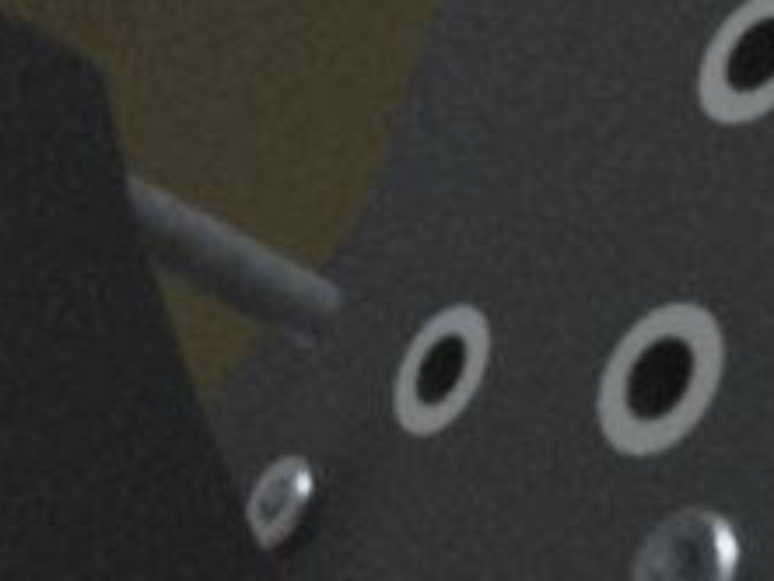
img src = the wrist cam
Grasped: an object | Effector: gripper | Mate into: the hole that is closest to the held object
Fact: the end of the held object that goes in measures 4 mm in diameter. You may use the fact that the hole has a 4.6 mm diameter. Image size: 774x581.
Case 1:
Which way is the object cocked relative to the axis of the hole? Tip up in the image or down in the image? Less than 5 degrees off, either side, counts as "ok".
ok

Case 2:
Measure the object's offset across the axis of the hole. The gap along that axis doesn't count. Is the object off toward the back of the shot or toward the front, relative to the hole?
Toward the back

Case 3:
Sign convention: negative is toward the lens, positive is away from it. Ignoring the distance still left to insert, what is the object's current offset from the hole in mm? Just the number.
3.3

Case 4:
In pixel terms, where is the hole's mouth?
[441, 369]

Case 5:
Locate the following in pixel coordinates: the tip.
[325, 319]

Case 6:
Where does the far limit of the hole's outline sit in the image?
[422, 359]

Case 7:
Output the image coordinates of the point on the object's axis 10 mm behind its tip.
[187, 245]

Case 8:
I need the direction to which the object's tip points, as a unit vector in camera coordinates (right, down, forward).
[0.84, 0.47, 0.26]

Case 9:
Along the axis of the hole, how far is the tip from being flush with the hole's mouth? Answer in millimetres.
6.3 mm

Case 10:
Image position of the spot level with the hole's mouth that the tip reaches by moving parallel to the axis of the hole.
[409, 364]

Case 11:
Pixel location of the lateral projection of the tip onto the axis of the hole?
[355, 323]
